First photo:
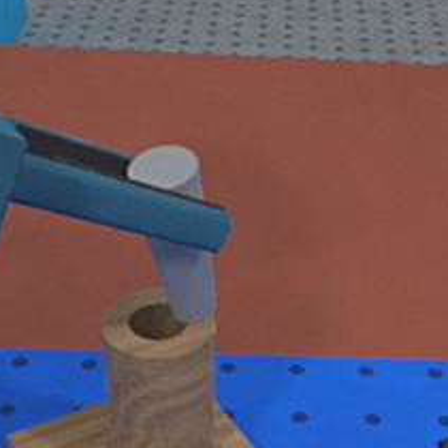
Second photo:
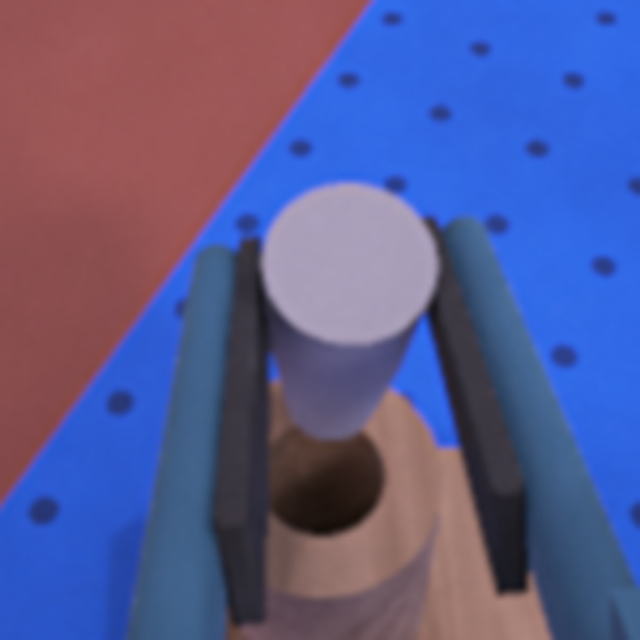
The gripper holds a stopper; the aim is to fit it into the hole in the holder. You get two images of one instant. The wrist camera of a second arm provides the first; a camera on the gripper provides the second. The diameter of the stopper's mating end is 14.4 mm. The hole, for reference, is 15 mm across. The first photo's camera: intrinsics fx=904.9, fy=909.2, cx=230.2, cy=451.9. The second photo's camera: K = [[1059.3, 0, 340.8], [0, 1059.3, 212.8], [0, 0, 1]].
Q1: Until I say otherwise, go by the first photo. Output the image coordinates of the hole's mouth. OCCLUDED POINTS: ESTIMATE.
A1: (157,321)

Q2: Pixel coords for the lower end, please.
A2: (194,306)

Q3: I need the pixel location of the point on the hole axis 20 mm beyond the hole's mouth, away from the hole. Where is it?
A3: (154,253)

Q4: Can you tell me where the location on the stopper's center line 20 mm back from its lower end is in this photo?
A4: (180,245)

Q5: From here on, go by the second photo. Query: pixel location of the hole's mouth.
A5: (323,475)

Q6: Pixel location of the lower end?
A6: (331,395)

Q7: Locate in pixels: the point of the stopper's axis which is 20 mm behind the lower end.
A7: (338,342)

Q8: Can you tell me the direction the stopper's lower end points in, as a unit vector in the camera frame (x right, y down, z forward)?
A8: [-0.05, 0.43, 0.90]

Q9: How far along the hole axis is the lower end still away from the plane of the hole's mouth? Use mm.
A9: 2 mm

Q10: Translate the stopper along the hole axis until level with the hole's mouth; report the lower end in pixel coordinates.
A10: (331,403)

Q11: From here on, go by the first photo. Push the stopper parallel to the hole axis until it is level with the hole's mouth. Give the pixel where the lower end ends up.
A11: (194,314)

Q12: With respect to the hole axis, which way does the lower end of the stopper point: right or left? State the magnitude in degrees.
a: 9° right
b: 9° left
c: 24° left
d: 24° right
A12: a

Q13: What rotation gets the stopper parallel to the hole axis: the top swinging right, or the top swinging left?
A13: right

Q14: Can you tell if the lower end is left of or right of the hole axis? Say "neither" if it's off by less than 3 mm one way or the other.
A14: right

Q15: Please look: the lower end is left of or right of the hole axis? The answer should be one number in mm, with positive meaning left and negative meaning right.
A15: -9

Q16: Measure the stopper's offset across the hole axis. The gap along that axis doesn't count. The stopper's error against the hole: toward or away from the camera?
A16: Away

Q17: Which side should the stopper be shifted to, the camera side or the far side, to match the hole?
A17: The camera side, 3 mm.

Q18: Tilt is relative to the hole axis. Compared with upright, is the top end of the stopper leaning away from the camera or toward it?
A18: toward

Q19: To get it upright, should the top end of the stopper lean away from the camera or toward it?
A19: away

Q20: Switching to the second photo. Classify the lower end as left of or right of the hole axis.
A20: right

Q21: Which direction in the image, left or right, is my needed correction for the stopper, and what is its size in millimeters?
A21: Left, 2 mm
